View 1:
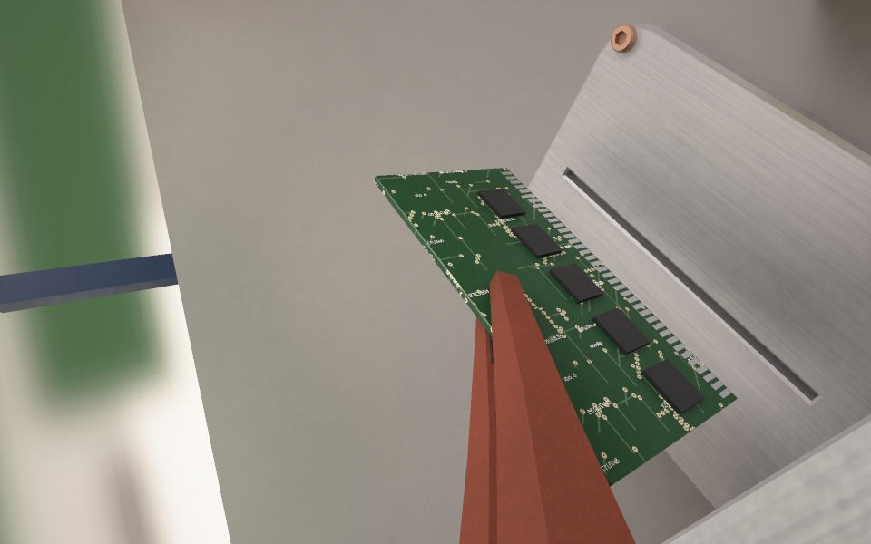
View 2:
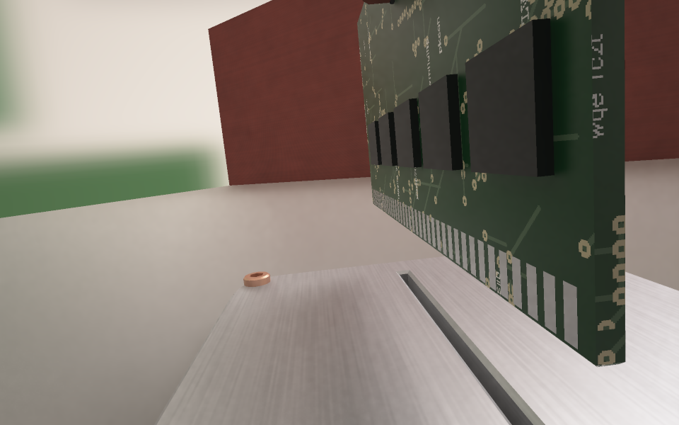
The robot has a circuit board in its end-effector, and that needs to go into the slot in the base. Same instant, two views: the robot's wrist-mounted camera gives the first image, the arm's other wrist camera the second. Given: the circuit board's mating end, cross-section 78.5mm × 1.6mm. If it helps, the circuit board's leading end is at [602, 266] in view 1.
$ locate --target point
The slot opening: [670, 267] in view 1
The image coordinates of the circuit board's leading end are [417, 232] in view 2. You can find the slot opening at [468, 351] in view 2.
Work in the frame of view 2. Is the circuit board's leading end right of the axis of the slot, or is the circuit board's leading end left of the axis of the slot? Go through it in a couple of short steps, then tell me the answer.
Leading end at [417, 232], slot at [468, 351]
Gap along the axis ≈ 15.4 mm
Pushed straight in, it lands at [424, 330]
Its miss has a component of 41.9 px left
Scale that way ≈ 7.13 px/mm
Offset = 41.9 / 7.13 = 5.9 mm
Answer: left
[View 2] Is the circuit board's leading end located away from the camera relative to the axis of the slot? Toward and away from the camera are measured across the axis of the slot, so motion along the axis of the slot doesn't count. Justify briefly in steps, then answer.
View 2: leading end at [417, 232], slot at [468, 351]
View 1: leading end at [602, 266], slot at [670, 267]
Let g be the gap along the axis, d the offset away from view 2's camera, and s the offset to the right in view 2
s ≈ -5.9 mm
In view 2 it looks 16.5 mm out along the axis: 0.89 g + 0.46 d + 0.03 s = 16.5
In view 1 it looks -5.0 mm across the axis (down is positive): -0.97 d - 0.23 s = -5.0
Solving: g = 15.4 mm, d = 6.6 mm
Answer: yes
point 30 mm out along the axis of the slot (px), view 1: [595, 290]
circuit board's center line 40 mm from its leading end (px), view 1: [477, 299]
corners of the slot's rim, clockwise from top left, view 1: [570, 172], [811, 391], [804, 396], [567, 178]
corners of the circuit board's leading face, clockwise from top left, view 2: [374, 205], [380, 204], [601, 350], [574, 353]
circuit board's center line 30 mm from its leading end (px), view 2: [401, 21]
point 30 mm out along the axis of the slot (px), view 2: [454, 126]
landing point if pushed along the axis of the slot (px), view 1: [638, 257]
